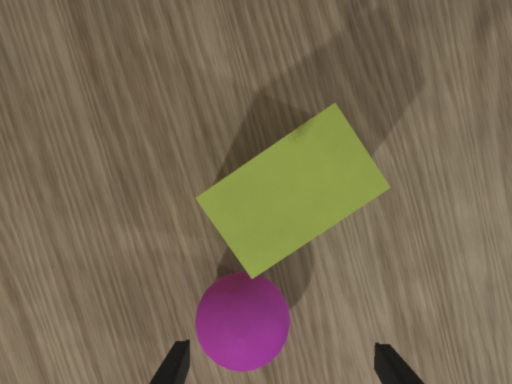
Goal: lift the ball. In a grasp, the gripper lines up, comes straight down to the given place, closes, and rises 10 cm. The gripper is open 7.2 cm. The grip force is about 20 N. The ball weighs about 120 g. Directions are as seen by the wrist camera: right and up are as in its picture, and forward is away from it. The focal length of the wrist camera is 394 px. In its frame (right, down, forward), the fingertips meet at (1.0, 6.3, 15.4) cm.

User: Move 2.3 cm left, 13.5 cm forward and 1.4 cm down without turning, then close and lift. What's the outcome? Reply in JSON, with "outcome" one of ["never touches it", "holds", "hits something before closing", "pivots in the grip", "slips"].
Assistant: {"outcome": "slips"}
